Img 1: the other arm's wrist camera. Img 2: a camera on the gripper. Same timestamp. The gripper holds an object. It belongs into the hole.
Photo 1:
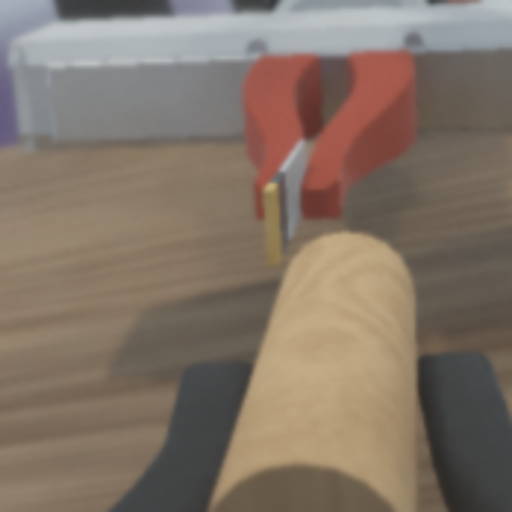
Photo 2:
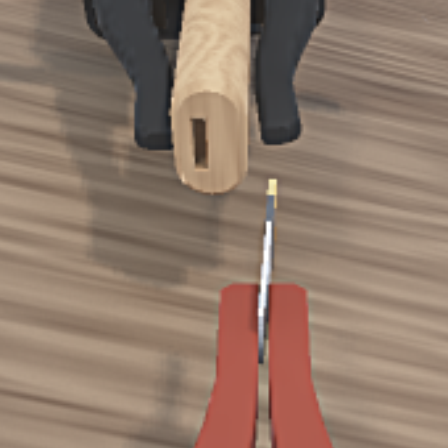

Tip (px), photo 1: (269, 229)
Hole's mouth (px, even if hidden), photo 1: (368, 342)
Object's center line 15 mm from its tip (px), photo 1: (289, 198)
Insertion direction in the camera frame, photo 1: [-0.11, 0.25, -0.96]
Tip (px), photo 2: (272, 204)
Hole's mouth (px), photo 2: (199, 144)
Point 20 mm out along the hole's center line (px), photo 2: (193, 214)
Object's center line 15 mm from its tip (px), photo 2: (267, 268)
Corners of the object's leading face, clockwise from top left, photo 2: (269, 179), (276, 179), (275, 228), (268, 227)
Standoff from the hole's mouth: 24.2 mm
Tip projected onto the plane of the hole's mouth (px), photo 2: (271, 119)
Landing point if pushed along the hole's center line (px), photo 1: (243, 294)

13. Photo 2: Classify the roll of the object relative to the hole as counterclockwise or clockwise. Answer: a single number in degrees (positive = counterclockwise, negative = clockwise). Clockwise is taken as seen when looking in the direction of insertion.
0

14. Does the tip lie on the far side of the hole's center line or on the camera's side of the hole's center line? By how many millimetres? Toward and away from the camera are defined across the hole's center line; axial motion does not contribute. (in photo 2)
6.4 mm to the camera's side

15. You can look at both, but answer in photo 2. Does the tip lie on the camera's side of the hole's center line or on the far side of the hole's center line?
Camera's side

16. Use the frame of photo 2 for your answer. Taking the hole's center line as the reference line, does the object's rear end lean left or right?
Left

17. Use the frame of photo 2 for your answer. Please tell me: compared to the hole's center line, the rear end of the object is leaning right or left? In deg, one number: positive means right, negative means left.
-4
